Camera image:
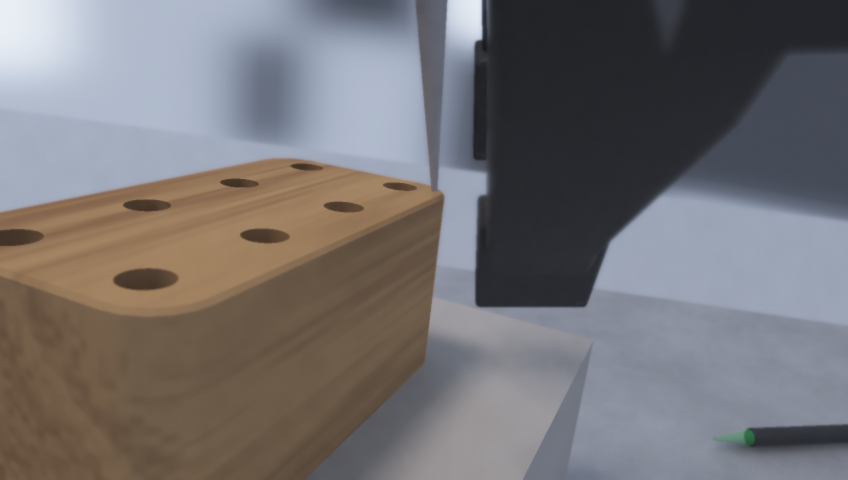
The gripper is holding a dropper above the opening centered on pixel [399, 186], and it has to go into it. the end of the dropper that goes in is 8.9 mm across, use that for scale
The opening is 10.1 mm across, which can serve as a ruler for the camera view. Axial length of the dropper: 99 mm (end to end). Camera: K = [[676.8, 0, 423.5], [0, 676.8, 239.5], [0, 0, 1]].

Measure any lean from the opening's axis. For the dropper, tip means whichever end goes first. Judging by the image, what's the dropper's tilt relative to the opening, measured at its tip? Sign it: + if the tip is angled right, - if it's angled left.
7°
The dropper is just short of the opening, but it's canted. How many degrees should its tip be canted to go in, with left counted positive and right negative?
+7°
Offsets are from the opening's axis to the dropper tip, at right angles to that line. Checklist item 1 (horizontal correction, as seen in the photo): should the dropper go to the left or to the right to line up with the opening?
Left
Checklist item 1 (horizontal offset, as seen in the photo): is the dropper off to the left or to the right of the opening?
Right
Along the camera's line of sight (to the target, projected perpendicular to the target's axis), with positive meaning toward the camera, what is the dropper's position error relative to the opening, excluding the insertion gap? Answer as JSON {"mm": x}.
{"mm": 7.5}
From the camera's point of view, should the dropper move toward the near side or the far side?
Toward the far side.
